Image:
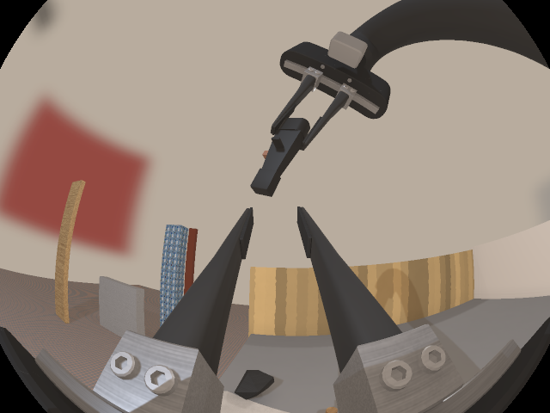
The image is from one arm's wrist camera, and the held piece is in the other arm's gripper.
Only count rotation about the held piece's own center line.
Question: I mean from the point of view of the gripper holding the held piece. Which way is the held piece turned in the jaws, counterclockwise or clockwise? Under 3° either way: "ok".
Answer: clockwise
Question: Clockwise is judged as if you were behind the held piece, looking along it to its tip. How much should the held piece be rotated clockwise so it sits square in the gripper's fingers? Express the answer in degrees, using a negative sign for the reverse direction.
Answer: -30
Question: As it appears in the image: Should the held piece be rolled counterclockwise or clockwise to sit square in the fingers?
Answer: clockwise
